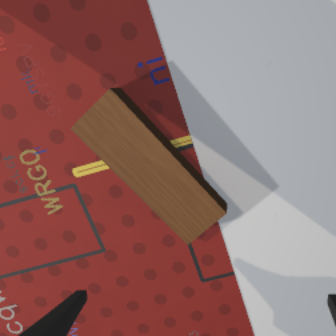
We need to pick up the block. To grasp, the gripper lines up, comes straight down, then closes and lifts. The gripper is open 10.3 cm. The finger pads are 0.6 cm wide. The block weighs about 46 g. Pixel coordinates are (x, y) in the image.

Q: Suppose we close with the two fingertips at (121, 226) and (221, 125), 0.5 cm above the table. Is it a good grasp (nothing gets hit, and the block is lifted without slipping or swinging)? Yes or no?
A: Yes
